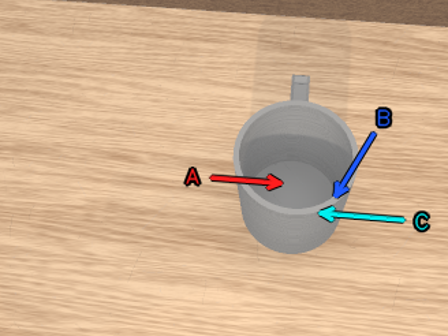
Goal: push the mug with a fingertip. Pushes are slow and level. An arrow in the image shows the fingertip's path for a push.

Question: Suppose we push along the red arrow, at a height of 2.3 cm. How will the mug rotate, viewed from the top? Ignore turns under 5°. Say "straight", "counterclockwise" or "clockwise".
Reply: straight
